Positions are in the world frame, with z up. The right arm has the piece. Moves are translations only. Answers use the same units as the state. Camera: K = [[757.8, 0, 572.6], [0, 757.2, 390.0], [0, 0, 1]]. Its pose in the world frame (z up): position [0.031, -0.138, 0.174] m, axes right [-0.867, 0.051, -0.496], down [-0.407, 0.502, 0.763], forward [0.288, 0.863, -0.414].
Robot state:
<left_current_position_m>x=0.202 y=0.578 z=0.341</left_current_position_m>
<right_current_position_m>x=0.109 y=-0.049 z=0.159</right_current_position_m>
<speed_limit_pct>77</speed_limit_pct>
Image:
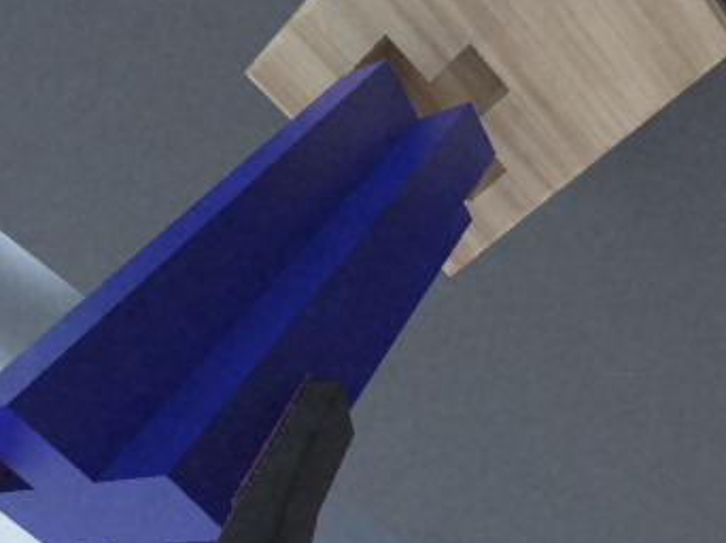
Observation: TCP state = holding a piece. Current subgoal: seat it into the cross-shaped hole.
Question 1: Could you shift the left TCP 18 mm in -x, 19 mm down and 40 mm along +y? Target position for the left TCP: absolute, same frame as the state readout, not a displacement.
x=0.184 y=0.618 z=0.322
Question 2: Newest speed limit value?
77%
